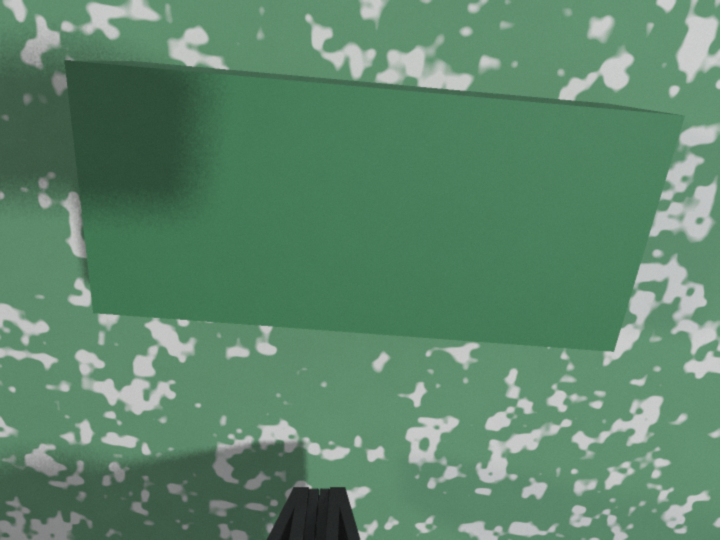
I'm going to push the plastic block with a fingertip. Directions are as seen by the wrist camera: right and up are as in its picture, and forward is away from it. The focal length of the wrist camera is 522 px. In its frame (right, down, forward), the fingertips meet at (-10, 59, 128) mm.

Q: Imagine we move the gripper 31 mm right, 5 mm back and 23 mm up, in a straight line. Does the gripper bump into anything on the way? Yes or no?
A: No
